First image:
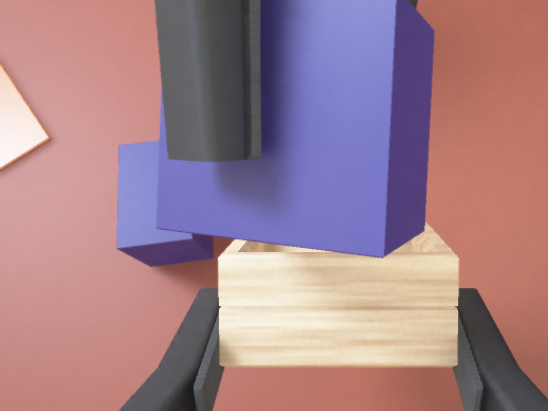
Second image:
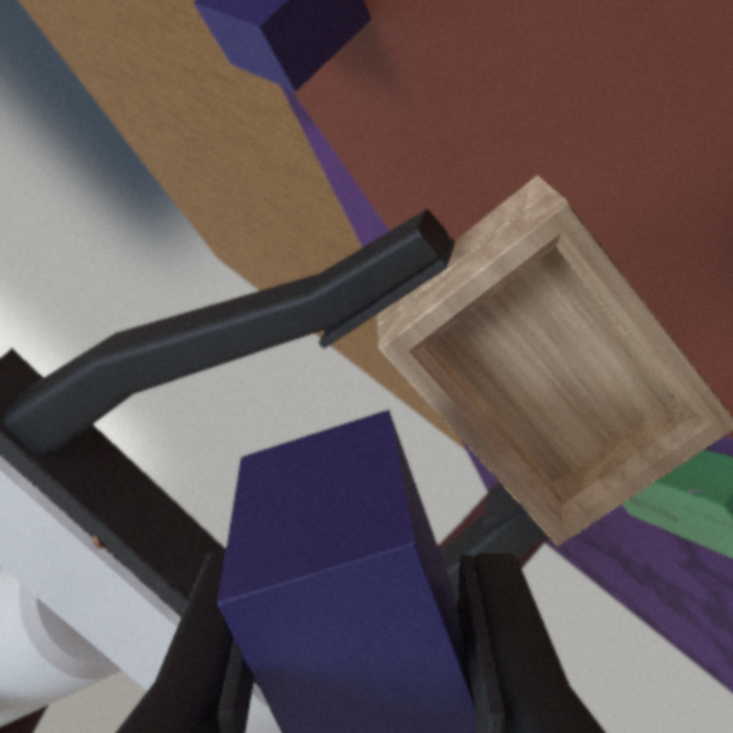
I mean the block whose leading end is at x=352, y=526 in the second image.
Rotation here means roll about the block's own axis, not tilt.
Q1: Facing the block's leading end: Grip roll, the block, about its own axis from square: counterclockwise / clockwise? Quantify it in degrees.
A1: clockwise, 18°

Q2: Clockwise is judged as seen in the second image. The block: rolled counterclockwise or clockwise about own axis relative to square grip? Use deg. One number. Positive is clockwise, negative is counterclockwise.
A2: -18

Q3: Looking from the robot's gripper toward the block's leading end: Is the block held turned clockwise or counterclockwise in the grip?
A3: counterclockwise

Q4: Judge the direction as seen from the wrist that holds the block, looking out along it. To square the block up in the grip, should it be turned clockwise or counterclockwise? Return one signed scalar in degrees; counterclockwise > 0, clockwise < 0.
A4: -18
